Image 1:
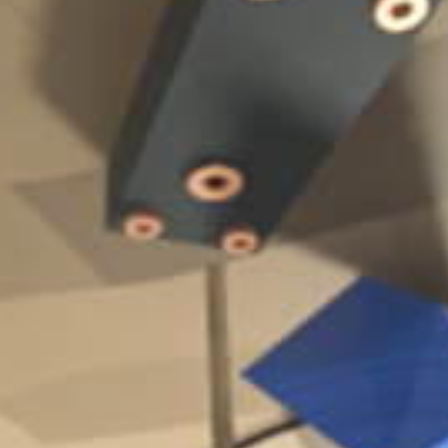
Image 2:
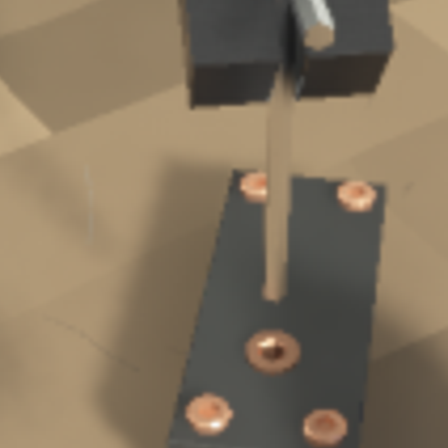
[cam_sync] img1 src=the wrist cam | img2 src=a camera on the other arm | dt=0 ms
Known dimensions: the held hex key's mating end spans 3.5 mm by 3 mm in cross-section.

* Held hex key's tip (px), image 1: (214, 267)
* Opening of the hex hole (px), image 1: (215, 183)
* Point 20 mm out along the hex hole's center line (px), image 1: (219, 293)
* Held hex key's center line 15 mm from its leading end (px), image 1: (218, 354)
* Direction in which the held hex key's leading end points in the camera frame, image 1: [-0.01, -0.90, 0.44]
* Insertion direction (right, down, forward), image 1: [0.00, -0.91, 0.41]
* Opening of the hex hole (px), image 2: (272, 350)
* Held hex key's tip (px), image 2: (273, 294)
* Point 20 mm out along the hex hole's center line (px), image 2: (275, 260)
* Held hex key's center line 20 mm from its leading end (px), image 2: (277, 190)
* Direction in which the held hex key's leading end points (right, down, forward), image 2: [0.02, 0.72, 0.70]
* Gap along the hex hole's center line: 14.5 mm
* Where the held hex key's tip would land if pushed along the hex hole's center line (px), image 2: (271, 357)
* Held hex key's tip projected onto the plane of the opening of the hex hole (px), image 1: (212, 189)
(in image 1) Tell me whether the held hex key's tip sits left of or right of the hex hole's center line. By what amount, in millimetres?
0.6 mm left
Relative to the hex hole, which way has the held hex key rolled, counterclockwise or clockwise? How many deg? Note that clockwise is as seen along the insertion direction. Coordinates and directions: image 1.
Hard to tell from this view: somewhere between 5° counterclockwise and 63° counterclockwise. A closer look or another angle would help.
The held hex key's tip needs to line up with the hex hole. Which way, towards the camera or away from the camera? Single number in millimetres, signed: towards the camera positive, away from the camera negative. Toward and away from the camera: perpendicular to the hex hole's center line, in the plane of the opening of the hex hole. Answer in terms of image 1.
1.6
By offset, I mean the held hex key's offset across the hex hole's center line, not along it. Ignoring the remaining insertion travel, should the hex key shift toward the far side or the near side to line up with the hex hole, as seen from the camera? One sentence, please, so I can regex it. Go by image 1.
It should shift toward the near side.
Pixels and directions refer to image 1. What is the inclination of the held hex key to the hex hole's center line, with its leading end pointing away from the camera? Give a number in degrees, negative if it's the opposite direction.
1
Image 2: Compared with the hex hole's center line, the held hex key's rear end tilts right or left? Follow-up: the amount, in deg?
0°
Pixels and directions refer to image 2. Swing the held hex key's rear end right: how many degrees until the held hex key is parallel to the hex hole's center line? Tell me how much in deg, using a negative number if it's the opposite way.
0
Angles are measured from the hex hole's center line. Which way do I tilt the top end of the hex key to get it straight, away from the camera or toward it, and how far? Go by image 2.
Toward the camera, 2 degrees
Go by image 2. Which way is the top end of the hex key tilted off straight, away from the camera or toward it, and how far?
Away from the camera, 2 degrees
